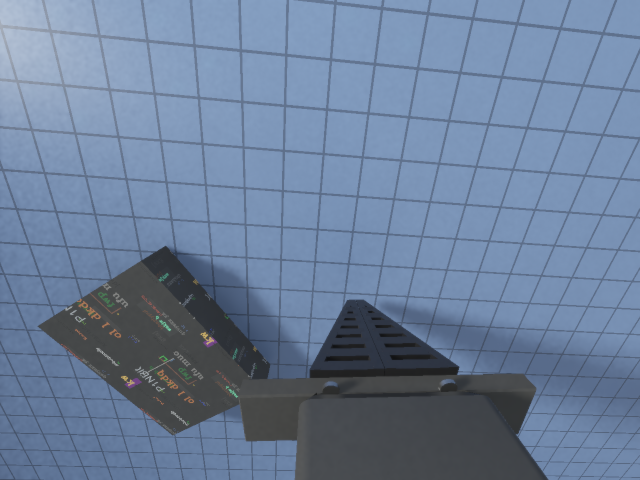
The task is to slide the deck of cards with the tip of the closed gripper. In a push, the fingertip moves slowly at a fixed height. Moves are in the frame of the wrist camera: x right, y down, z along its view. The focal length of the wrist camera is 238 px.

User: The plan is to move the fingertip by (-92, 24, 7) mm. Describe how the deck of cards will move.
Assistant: It slides along with almost no turn.
